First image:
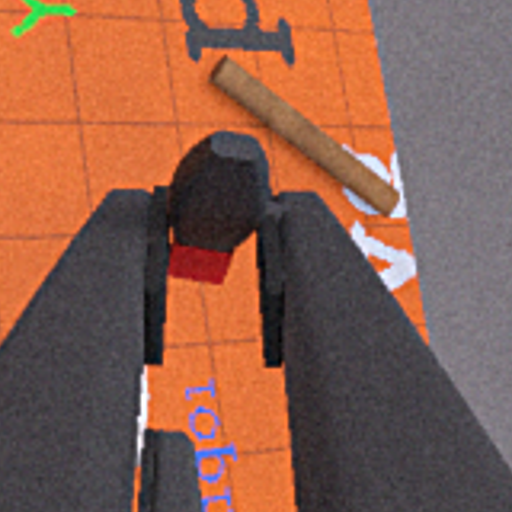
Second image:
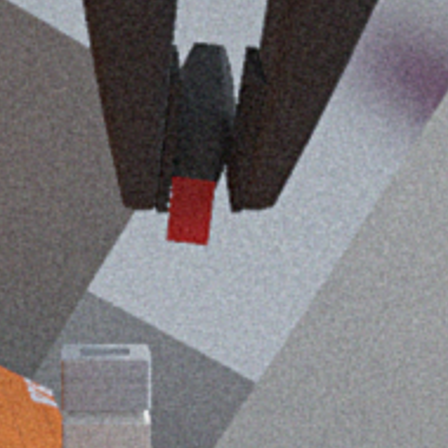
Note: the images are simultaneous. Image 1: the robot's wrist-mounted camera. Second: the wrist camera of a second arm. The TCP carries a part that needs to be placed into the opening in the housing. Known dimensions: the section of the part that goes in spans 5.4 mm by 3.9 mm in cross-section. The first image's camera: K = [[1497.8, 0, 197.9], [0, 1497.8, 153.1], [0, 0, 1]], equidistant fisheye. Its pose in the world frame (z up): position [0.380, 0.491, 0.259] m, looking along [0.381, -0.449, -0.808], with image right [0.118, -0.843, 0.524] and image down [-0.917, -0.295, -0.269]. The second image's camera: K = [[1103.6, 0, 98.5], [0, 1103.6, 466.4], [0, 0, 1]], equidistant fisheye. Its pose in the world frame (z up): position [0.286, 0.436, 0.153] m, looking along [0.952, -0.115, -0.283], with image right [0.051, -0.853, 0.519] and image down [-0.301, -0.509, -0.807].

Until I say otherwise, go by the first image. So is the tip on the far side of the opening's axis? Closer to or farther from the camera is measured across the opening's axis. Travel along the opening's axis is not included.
yes
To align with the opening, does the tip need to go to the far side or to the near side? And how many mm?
near side, 6.8 mm
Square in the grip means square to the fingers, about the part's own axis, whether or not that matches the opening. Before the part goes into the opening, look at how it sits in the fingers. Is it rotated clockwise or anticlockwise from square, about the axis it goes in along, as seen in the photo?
It's rotated clockwise from square.
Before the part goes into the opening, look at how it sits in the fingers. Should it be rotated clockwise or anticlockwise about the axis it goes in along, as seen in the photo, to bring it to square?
It should be rotated anticlockwise.
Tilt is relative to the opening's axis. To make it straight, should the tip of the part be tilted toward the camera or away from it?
The tip should be tilted 2° away from the camera.
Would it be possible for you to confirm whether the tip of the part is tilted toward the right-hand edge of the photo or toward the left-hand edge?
It is tilted toward the left-hand edge.
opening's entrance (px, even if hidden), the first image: (87, 378)
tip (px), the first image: (196, 262)
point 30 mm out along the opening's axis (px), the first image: (63, 288)
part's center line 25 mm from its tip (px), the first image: (234, 146)
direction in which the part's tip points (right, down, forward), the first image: [-0.12, 0.43, 0.89]
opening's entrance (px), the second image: (105, 351)
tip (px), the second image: (186, 243)
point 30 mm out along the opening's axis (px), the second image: (104, 97)
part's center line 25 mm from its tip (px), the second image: (209, 46)
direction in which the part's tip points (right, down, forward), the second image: [-0.11, 0.96, 0.24]
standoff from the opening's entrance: 12.0 mm
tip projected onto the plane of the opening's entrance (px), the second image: (185, 337)
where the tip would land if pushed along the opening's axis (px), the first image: (195, 300)
